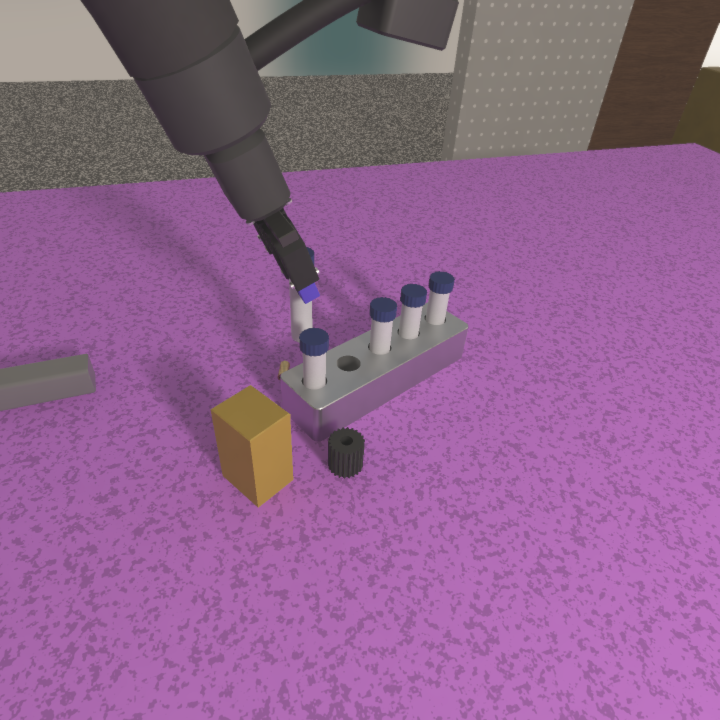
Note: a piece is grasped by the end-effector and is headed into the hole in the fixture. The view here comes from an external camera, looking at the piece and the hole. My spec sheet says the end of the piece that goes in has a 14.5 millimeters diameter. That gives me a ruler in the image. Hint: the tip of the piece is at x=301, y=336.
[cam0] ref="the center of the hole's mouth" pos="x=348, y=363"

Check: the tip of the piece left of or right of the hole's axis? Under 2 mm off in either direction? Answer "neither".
Left

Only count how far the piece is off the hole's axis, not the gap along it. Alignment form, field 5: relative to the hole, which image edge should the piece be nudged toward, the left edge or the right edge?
Right edge

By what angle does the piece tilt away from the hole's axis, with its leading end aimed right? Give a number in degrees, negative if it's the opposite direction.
0.0

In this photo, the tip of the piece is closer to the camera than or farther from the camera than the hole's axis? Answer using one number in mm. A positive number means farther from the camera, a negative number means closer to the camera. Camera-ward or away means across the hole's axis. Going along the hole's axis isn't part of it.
19.3

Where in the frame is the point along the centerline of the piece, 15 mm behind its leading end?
x=301, y=319

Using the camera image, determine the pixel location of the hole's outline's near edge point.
x=348, y=371

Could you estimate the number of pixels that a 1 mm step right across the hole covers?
1.5

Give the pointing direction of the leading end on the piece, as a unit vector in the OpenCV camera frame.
[-0.05, 0.77, 0.64]

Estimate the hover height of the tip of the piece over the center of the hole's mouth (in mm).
7.3

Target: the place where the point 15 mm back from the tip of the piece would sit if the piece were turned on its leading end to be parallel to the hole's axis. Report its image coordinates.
x=301, y=319

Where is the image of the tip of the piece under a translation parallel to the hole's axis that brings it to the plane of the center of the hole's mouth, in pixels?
x=302, y=345

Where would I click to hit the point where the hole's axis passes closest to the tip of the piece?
x=348, y=354

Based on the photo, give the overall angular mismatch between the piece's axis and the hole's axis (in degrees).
0.0

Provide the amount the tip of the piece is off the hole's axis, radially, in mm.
37.4
